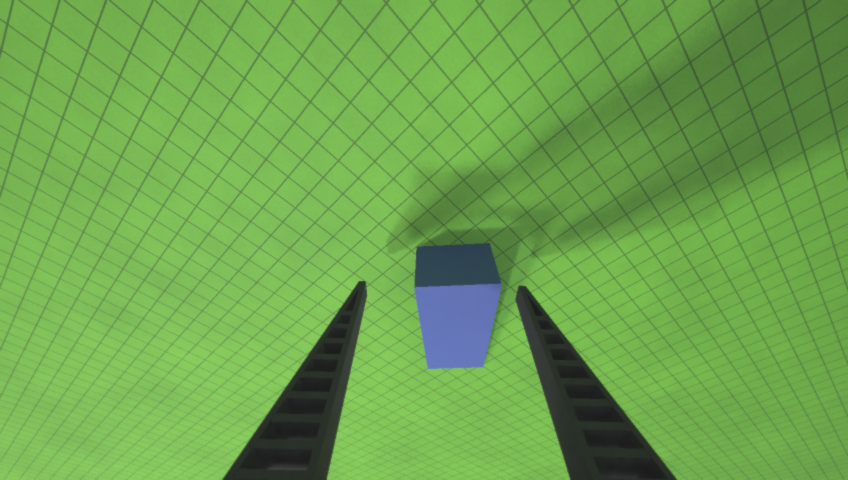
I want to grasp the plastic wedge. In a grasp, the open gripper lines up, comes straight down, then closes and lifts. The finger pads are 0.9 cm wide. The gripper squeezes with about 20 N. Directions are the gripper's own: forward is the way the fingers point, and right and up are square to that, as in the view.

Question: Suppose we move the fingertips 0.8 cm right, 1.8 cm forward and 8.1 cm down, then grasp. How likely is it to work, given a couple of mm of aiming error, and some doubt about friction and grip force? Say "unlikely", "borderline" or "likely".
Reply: borderline

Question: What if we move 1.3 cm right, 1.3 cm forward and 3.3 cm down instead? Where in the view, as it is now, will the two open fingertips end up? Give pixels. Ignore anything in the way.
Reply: [397, 316] and [523, 320]

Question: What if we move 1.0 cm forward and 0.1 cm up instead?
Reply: [369, 274] and [512, 278]
